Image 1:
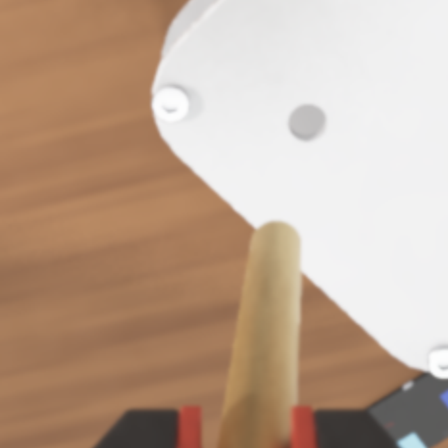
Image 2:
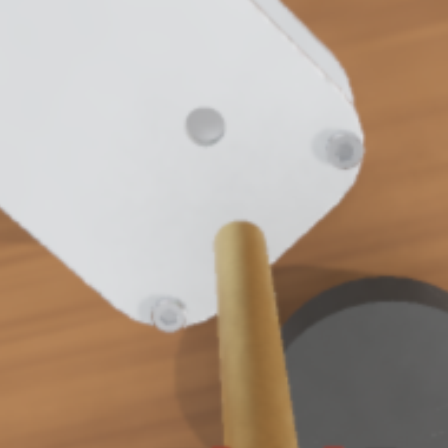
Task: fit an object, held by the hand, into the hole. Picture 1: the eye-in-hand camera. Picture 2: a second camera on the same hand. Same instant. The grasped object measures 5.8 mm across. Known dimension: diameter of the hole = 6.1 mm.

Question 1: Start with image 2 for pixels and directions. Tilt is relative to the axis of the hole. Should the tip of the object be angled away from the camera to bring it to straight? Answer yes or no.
yes
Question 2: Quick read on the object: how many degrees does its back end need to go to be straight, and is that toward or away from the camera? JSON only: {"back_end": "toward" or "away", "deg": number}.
{"back_end": "toward", "deg": 3}
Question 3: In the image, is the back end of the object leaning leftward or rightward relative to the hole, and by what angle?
Rightward, 4°
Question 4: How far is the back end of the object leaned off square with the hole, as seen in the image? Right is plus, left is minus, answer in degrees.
4°
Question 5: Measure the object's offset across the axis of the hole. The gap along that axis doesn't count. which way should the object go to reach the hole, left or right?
left
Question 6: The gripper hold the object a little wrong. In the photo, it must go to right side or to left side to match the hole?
Left side
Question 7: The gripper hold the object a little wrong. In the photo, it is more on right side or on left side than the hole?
Right side
